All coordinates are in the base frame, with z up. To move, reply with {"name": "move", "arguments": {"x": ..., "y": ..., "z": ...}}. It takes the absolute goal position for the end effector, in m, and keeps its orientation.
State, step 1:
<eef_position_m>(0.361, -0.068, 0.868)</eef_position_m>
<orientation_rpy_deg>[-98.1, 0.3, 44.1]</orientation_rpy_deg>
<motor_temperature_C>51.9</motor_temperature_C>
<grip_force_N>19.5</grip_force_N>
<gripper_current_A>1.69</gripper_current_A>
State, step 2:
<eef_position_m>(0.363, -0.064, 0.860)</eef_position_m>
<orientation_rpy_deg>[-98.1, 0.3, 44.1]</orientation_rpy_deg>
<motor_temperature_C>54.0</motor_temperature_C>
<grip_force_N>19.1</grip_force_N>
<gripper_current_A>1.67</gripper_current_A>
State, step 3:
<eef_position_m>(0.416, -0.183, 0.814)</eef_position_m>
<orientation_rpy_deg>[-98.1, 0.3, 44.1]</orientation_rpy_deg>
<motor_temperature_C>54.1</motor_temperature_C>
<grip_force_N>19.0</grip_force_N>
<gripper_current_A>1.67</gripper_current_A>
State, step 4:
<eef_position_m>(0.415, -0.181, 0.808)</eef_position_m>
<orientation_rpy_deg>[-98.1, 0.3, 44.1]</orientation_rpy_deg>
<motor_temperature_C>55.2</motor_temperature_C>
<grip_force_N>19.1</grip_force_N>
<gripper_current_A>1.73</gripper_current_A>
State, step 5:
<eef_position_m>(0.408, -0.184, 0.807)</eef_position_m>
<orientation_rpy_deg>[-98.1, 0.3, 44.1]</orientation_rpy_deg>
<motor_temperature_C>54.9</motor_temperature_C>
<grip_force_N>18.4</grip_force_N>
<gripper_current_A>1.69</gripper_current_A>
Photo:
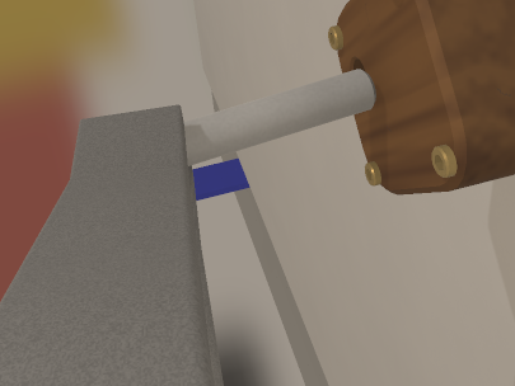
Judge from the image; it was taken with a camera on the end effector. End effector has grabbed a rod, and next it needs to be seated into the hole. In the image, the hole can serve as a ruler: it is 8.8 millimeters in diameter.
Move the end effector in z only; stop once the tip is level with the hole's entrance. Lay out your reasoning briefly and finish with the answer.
Now at (0.408, -0.184, 0.807)
Move by (0.000, 0.000, -0.002)
x: 0.408 + 0.000 = 0.408
y: -0.184 + 0.000 = -0.184
z: 0.807 - 0.002 = 0.805
So: {"name": "move", "arguments": {"x": 0.408, "y": -0.184, "z": 0.805}}
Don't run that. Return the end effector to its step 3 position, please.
{"name": "move", "arguments": {"x": 0.416, "y": -0.183, "z": 0.814}}
